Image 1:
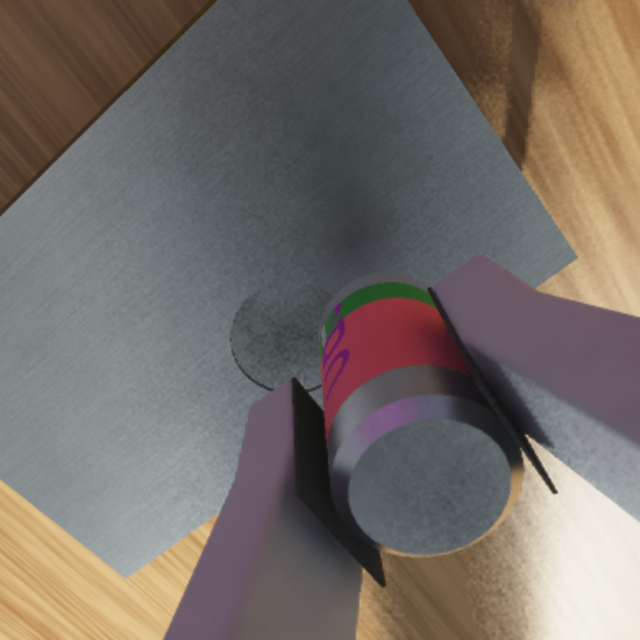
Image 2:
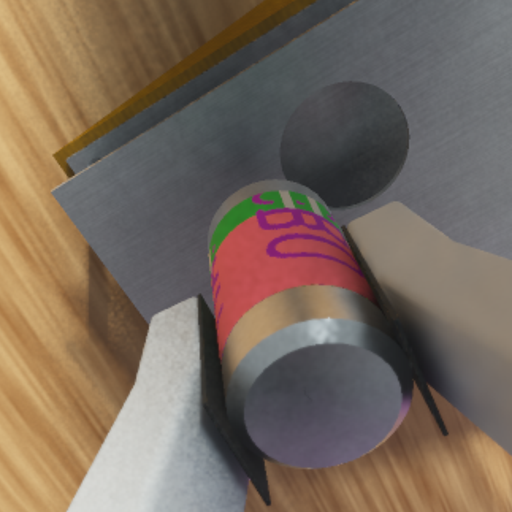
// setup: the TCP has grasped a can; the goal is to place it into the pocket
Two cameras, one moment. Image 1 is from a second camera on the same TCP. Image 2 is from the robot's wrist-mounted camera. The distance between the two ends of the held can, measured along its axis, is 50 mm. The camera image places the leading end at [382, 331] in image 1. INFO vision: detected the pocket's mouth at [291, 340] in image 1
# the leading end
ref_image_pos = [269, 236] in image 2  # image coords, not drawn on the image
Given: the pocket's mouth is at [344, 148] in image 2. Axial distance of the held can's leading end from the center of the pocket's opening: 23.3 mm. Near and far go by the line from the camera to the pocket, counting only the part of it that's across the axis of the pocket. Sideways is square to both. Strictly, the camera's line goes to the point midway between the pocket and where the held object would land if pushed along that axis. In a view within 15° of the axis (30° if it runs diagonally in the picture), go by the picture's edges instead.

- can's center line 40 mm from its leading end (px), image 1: [416, 446]
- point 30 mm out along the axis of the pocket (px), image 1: [293, 408]
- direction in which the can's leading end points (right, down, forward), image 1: [0.00, -0.45, 0.89]
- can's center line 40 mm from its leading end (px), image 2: [308, 362]
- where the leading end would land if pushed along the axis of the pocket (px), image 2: [256, 193]
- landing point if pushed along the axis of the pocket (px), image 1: [368, 286]
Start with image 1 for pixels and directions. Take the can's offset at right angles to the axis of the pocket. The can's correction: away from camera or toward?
Away from the camera.
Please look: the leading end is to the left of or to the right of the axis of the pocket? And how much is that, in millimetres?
right, 17.6 mm
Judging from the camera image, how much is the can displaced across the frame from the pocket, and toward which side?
17.6 mm toward the right
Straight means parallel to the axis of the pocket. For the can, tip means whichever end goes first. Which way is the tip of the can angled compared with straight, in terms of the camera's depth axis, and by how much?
Away from the camera, 2°
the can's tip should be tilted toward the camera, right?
yes
